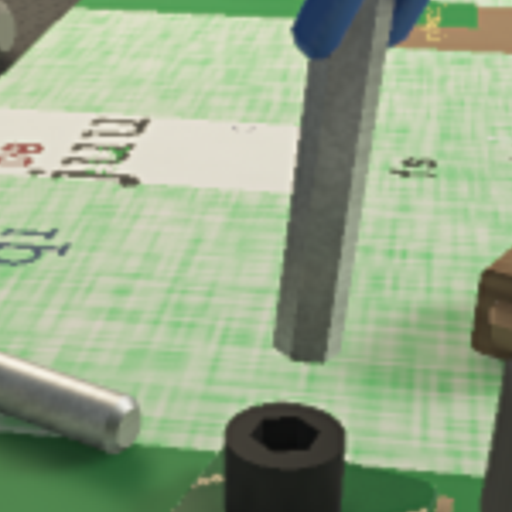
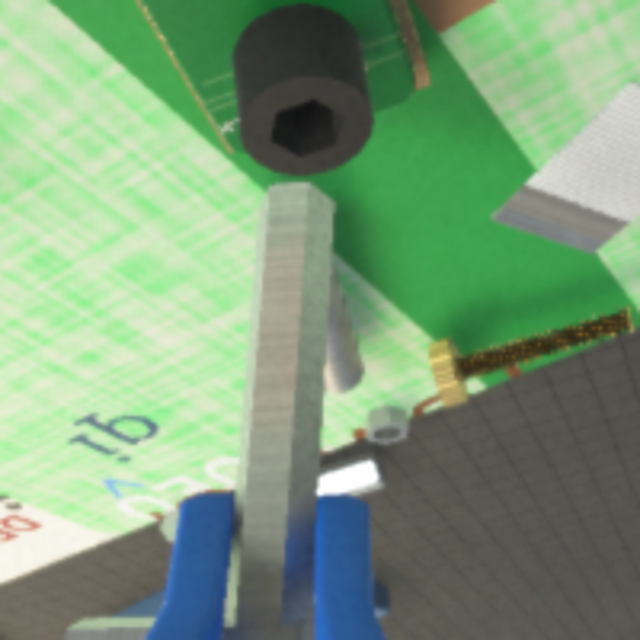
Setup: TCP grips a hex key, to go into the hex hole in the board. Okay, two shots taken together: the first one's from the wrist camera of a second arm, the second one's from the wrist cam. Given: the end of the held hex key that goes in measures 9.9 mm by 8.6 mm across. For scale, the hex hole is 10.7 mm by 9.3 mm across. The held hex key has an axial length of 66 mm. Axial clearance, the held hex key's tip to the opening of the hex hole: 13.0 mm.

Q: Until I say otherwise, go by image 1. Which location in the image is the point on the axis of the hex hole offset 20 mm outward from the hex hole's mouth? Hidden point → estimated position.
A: (290, 313)

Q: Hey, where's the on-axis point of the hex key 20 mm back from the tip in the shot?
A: (324, 217)

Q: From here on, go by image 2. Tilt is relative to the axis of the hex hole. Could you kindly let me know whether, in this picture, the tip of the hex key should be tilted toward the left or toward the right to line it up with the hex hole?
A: The tip should be tilted toward the left.

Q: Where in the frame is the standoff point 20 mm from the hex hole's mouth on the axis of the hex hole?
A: (323, 248)

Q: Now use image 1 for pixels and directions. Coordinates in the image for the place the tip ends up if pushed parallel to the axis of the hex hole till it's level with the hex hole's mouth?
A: (301, 429)

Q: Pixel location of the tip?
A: (305, 353)

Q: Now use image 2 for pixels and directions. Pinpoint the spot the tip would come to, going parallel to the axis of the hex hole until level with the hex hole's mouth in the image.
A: (287, 125)

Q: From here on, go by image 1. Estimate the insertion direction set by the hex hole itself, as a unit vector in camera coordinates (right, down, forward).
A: [-0.01, 0.84, 0.55]

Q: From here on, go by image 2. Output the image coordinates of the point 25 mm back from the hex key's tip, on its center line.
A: (285, 369)

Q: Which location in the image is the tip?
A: (296, 201)

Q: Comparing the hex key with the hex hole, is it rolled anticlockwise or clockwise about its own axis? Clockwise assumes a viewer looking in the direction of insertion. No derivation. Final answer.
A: clockwise

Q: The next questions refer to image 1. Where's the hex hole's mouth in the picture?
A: (285, 433)

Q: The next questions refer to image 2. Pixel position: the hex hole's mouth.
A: (306, 128)

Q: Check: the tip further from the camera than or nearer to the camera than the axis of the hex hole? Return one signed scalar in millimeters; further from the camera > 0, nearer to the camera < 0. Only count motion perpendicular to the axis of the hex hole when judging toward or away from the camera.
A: -1.1

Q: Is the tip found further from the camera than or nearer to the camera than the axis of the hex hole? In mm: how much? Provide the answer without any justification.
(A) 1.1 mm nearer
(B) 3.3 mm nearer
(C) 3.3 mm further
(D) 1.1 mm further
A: A

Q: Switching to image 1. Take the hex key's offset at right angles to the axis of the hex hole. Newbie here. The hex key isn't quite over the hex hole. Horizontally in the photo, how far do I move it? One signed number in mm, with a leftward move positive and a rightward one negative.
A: +2.4 mm
